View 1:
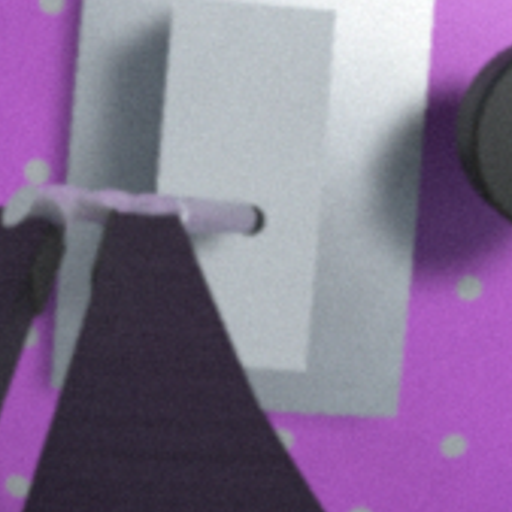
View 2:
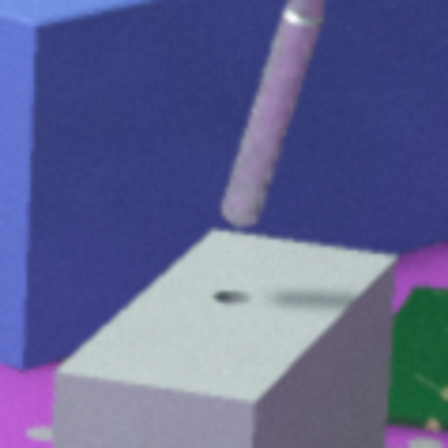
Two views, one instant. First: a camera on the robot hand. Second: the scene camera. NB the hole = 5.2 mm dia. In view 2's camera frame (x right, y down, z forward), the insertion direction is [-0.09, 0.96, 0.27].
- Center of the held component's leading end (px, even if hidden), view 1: (241, 217)
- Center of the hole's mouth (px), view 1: (248, 220)
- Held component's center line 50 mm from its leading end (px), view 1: (107, 211)
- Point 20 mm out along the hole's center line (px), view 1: (246, 244)
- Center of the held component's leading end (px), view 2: (238, 217)
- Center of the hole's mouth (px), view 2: (232, 297)
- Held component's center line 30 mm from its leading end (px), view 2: (300, 23)
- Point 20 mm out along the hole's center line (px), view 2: (239, 151)
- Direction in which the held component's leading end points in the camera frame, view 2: [-0.33, 0.83, 0.44]
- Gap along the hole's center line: 11.9 mm
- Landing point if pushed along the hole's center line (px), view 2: (234, 304)
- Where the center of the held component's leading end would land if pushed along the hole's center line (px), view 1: (242, 204)

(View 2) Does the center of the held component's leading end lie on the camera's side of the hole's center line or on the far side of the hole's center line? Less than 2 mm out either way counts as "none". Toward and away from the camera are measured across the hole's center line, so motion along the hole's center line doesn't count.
Camera's side

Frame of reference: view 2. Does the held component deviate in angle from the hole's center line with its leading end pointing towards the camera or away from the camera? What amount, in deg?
Away, 13°

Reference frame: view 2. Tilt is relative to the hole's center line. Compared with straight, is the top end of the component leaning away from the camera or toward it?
Toward

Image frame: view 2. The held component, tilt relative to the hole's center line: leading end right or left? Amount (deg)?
Left, 12°

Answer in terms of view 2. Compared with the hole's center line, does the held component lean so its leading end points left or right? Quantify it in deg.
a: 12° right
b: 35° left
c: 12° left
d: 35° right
c
